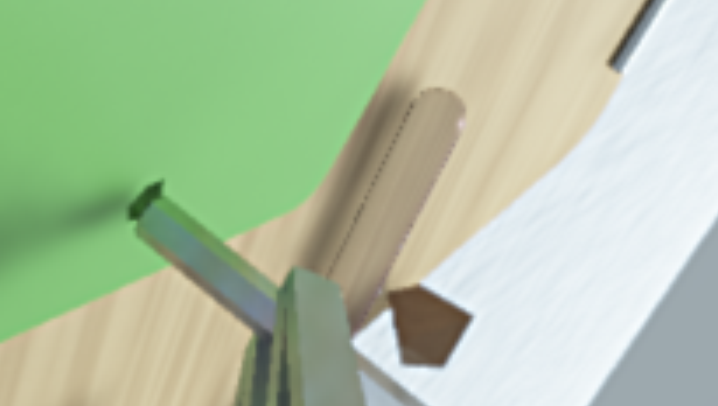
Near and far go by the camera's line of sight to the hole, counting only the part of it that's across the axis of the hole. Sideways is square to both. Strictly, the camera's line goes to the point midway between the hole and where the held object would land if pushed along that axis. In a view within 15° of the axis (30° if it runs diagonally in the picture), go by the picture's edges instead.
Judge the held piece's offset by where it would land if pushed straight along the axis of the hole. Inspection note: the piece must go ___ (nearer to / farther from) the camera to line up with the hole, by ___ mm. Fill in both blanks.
Farther from, 2.1 mm
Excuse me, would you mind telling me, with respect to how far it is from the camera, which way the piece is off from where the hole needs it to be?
Too near the camera
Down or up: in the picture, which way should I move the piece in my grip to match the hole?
up
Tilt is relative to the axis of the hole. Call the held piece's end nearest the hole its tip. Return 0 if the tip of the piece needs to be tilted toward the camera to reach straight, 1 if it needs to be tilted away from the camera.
1
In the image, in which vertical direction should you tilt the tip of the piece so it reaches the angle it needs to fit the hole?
Up
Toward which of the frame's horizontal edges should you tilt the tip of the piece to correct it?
Toward the top edge
